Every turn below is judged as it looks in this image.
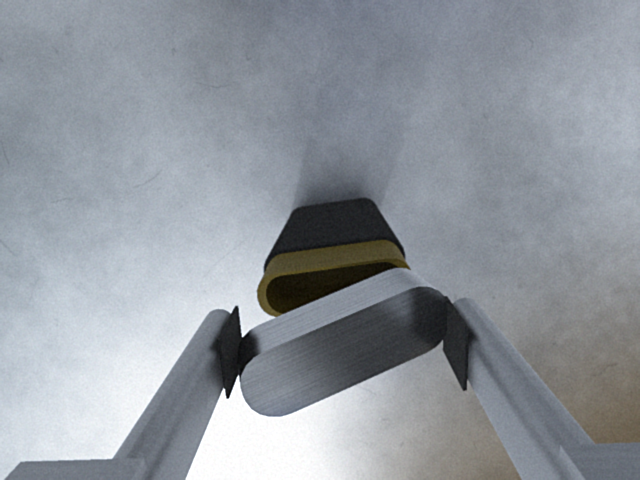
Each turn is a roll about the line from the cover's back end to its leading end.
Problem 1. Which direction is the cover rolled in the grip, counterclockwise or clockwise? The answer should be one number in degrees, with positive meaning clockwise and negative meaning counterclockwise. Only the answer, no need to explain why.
-15

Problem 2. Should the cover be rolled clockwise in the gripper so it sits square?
yes
